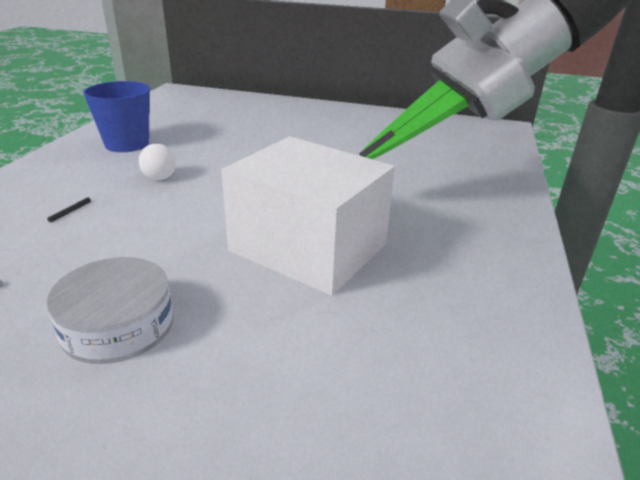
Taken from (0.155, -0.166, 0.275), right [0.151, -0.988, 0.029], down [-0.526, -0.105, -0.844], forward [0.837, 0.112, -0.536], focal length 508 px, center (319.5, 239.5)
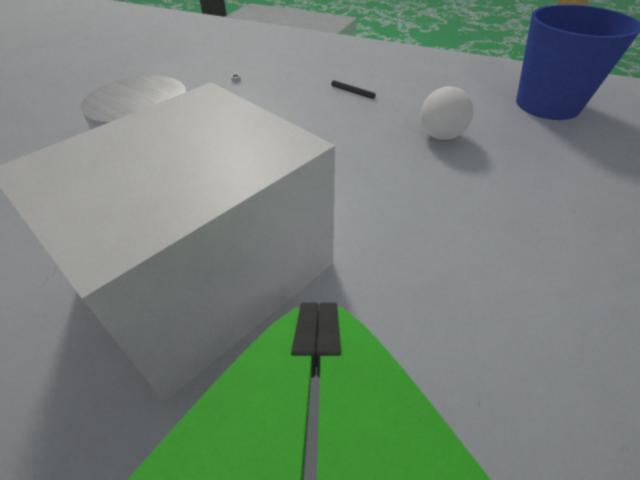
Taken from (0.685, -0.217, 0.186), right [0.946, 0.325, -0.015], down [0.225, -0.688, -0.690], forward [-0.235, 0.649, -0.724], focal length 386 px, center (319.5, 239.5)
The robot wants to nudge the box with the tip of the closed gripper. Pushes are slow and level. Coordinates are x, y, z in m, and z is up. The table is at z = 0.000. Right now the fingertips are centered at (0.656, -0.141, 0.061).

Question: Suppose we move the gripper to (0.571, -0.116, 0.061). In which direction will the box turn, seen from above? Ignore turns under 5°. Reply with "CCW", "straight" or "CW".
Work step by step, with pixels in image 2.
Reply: The push goes from (318, 312) to (166, 221).
In image 2, it goes mostly left.
The center of mass is at (190, 224). Projected to the push's height, it's at (180, 198).
The push's line passes below the center of mass.
Pushing left, below the center of mass, turns it clockwise.
Answer: CW

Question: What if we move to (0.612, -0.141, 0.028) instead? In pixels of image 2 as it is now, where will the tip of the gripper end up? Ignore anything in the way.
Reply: (230, 325)
